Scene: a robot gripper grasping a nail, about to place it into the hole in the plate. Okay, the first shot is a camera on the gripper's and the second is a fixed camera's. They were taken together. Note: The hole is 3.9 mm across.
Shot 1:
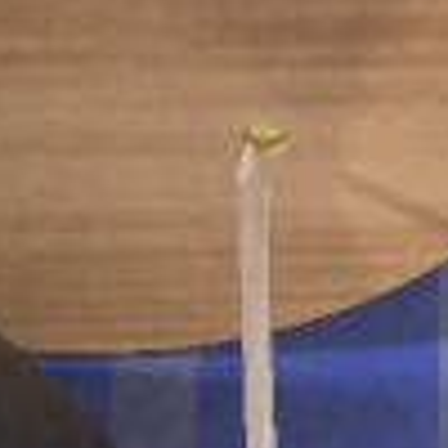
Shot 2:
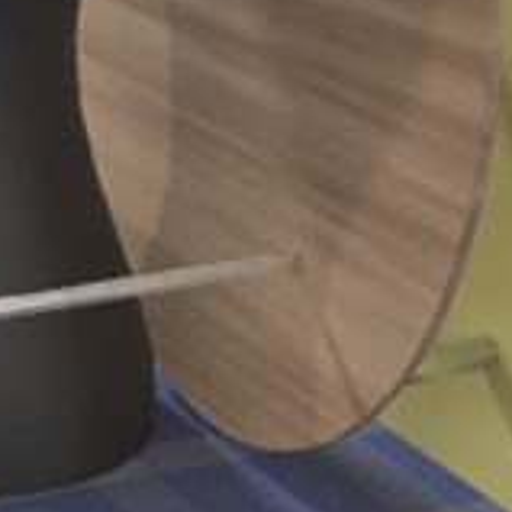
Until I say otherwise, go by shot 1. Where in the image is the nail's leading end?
[250, 144]
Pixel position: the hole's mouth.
[264, 139]
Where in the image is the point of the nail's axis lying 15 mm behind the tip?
[255, 286]
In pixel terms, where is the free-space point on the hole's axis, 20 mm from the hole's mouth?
[254, 331]
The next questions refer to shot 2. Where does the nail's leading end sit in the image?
[287, 261]
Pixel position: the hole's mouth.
[299, 267]
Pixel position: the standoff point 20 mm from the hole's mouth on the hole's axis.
[162, 286]
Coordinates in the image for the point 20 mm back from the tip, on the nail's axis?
[156, 283]
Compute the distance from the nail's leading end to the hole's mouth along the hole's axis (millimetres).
1.1
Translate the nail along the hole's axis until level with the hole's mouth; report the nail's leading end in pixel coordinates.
[295, 260]
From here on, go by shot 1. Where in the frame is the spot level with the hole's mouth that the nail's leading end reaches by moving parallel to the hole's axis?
[250, 134]
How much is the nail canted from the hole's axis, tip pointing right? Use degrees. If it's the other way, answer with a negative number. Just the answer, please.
-4
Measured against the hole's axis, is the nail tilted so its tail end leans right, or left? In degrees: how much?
4° right
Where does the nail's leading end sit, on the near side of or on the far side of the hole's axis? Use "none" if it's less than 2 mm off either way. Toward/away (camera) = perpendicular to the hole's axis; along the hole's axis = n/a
none
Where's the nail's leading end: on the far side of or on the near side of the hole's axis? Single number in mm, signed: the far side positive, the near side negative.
-0.5
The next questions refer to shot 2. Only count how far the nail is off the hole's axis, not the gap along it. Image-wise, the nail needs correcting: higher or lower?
Lower
